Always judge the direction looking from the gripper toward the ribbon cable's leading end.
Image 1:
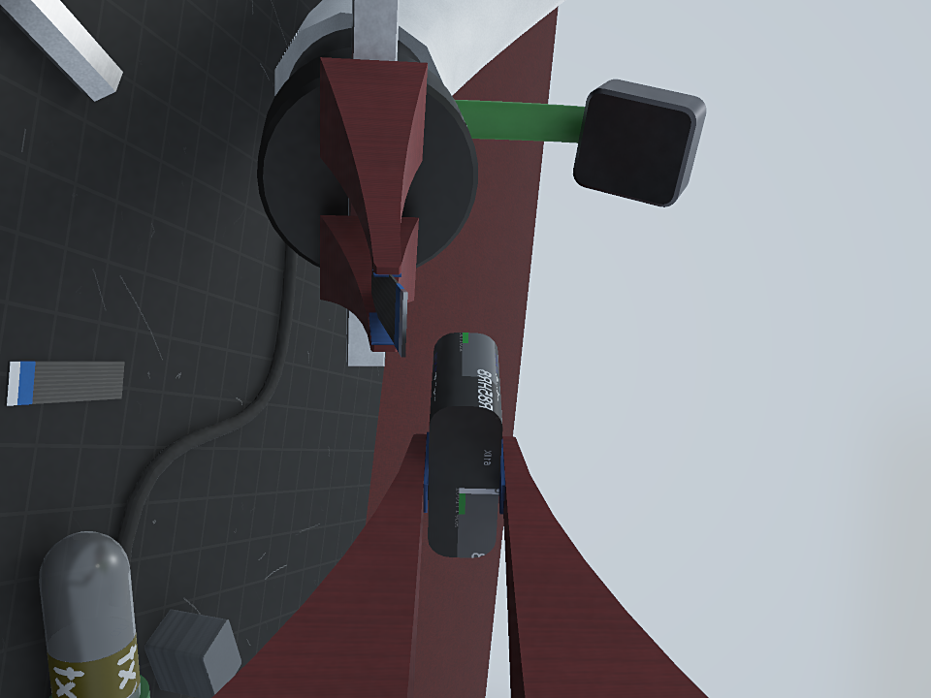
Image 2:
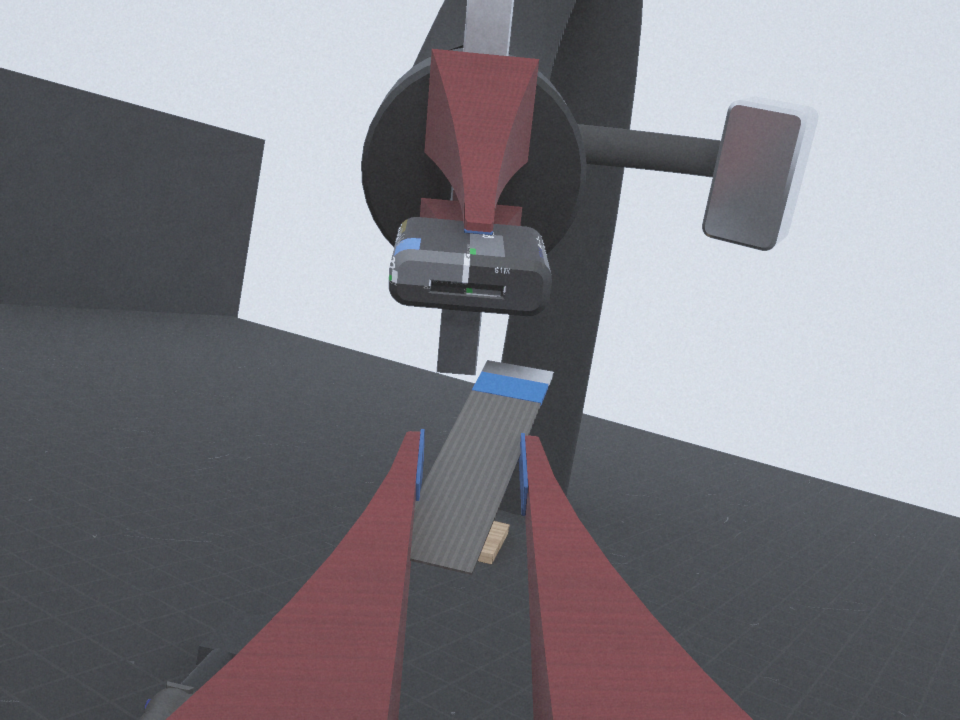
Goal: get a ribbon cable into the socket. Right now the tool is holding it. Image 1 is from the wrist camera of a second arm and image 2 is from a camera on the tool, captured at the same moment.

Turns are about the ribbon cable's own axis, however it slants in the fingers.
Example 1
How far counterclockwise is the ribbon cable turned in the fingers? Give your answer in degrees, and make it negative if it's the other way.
2

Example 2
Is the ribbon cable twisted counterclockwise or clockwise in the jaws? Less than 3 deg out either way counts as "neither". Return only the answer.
neither
